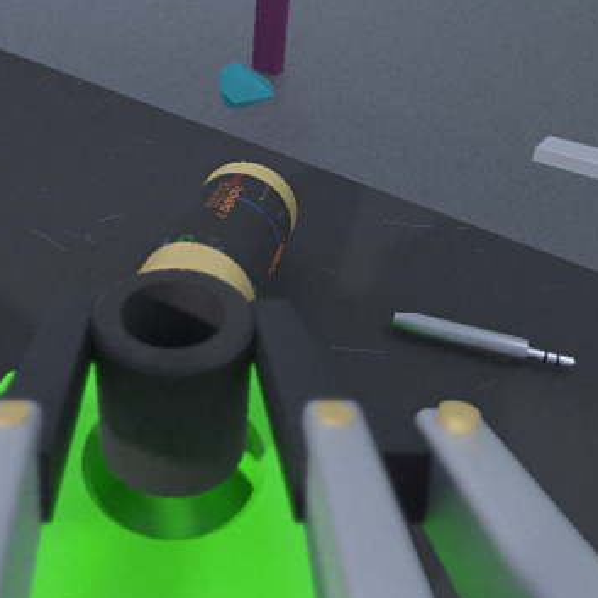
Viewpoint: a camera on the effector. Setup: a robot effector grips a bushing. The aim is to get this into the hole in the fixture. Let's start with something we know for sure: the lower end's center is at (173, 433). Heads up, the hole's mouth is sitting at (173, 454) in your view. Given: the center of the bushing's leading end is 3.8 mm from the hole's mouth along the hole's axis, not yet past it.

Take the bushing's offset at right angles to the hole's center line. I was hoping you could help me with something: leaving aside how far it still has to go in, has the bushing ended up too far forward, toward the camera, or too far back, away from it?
back

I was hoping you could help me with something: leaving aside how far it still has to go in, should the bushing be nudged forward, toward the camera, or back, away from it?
forward
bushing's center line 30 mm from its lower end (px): (172, 314)
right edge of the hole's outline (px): (258, 454)
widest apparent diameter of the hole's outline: 171 px
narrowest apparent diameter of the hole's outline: 141 px
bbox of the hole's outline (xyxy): [88, 391, 259, 532]
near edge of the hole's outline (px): (173, 533)
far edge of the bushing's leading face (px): (173, 380)
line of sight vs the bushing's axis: 41°
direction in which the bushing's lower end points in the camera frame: [0.01, 0.87, 0.49]
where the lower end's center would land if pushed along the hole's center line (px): (173, 447)
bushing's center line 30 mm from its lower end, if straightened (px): (173, 314)
